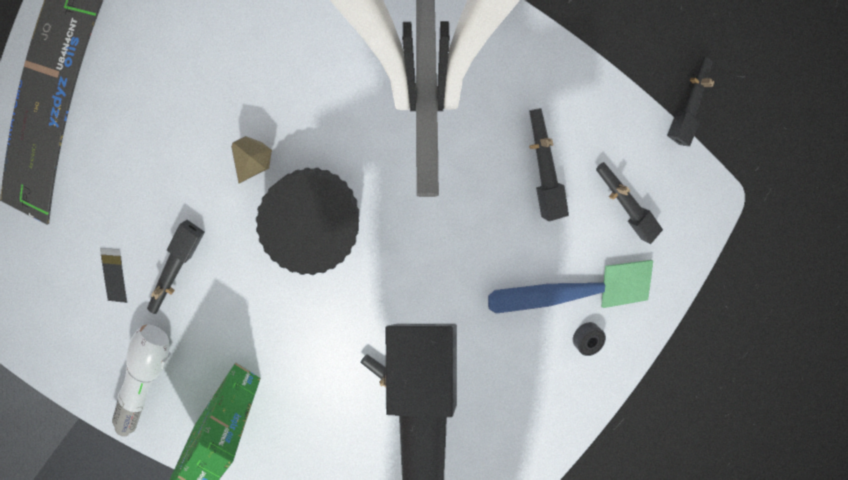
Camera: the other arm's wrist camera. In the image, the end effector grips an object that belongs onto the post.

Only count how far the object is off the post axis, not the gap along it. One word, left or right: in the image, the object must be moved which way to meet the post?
right
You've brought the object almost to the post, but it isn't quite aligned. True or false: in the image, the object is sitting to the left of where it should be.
True
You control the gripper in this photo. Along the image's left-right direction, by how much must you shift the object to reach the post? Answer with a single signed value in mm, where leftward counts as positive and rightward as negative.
-1.2 mm
